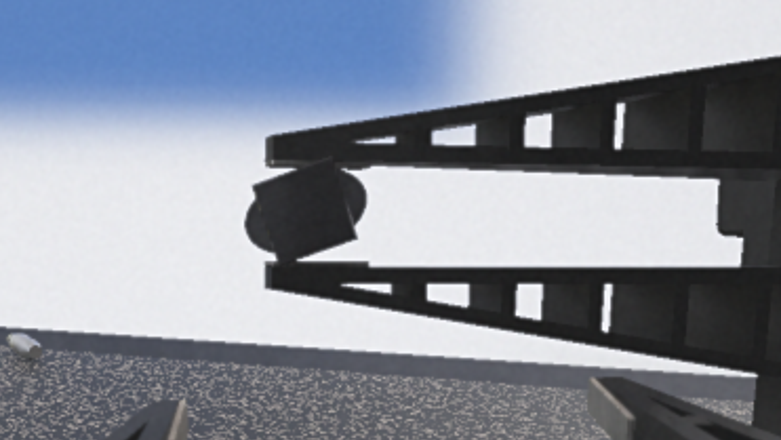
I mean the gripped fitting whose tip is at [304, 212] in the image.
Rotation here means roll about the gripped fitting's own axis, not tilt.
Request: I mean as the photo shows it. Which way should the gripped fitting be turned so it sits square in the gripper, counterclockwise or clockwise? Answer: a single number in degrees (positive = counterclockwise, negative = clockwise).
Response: -19
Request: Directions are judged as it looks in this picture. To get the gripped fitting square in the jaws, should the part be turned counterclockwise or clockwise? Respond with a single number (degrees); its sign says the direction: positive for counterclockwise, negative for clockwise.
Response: -19
